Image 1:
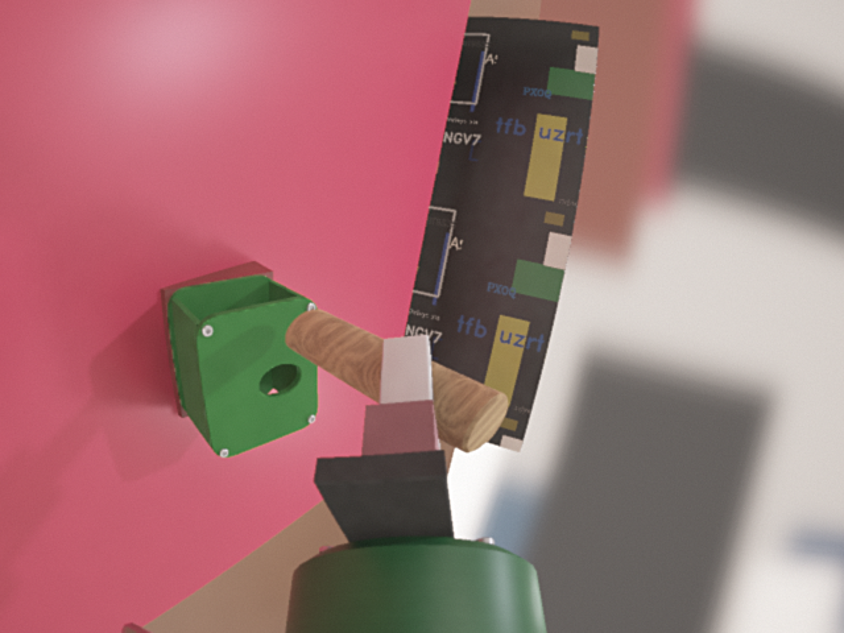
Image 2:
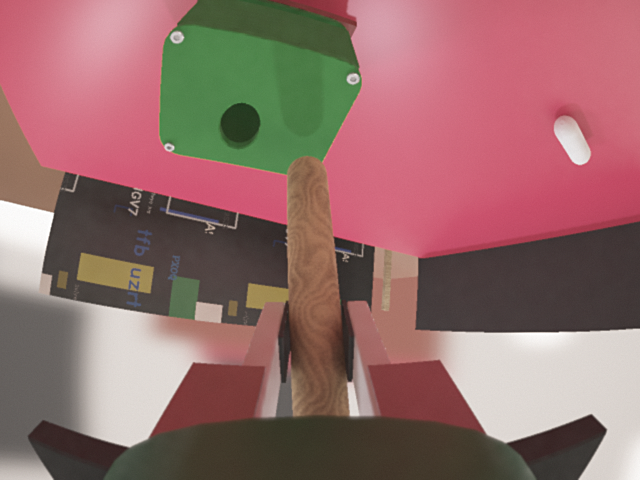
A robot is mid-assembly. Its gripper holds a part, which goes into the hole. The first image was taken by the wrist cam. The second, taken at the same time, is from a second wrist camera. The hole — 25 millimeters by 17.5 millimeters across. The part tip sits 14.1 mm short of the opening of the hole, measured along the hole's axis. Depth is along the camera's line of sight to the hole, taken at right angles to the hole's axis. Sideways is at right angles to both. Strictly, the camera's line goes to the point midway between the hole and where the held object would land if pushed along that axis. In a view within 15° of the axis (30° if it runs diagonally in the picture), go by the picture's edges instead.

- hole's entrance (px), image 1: [280, 380]
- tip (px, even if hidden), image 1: [305, 328]
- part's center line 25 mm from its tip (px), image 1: [338, 346]
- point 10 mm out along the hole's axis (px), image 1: [291, 389]
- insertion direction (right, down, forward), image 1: [-0.73, -0.31, 0.60]
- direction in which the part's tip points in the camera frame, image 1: [-0.74, -0.28, 0.61]
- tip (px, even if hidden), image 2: [306, 174]
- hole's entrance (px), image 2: [239, 127]
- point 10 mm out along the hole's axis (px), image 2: [236, 142]
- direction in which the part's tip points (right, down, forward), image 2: [-0.06, -0.85, 0.52]
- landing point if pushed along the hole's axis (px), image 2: [306, 152]
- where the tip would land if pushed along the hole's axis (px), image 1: [290, 318]

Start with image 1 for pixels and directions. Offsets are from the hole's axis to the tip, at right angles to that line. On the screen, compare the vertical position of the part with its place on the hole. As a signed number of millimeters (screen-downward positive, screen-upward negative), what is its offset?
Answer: -27.7 mm

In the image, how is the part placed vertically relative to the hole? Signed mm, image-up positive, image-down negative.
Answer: +27.7 mm

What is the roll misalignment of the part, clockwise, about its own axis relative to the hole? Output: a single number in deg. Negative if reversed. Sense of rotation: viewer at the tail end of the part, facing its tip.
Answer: -20

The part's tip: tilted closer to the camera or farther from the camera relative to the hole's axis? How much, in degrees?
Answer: 1 degree farther

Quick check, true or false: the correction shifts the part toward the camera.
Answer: False

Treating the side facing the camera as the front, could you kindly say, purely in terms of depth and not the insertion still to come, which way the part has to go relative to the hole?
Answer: Toward the back
